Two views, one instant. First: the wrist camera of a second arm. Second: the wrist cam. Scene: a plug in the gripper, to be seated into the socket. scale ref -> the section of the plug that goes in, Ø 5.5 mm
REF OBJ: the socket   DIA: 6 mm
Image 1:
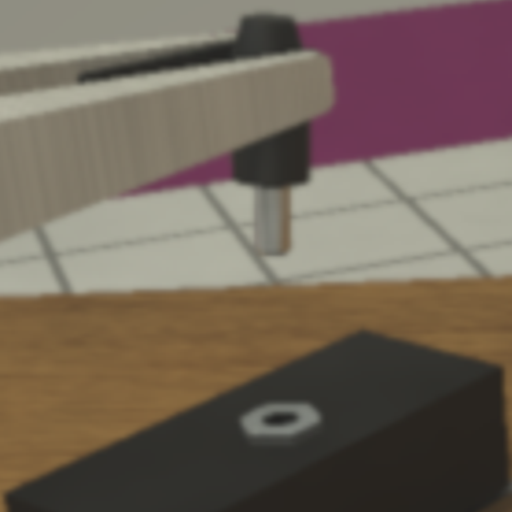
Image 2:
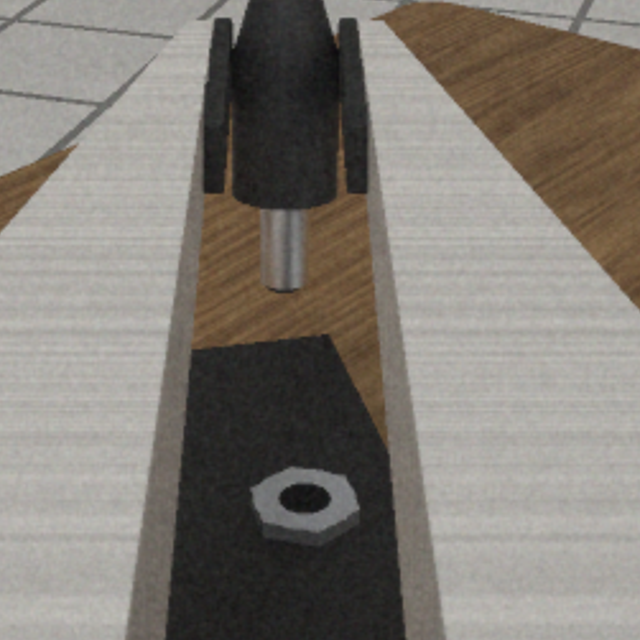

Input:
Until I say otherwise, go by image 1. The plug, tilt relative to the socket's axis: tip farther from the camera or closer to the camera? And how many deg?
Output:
Closer, 2.8°

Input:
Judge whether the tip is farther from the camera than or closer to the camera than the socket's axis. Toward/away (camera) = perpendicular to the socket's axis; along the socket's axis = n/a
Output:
Farther

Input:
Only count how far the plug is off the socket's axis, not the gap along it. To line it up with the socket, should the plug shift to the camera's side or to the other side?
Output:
the camera's side

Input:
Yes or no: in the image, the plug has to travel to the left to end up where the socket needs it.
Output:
Yes

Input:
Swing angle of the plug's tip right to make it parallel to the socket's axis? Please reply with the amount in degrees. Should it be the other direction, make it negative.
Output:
5.7

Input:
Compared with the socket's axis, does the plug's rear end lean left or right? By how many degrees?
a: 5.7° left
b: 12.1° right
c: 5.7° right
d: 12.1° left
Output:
c
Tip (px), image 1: [273, 253]
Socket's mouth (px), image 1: [280, 419]
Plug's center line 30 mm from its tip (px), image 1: [268, 44]
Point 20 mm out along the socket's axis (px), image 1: [264, 294]
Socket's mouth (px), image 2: [304, 498]
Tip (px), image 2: [284, 286]
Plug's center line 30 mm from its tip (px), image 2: [285, 25]
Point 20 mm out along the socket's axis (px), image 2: [305, 342]
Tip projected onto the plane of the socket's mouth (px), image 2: [284, 479]
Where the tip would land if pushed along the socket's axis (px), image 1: [293, 408]

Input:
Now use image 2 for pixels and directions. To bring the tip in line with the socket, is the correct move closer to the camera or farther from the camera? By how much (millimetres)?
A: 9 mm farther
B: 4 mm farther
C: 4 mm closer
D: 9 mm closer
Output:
C

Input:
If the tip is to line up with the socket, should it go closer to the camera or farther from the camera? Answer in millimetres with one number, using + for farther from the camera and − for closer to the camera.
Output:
-4
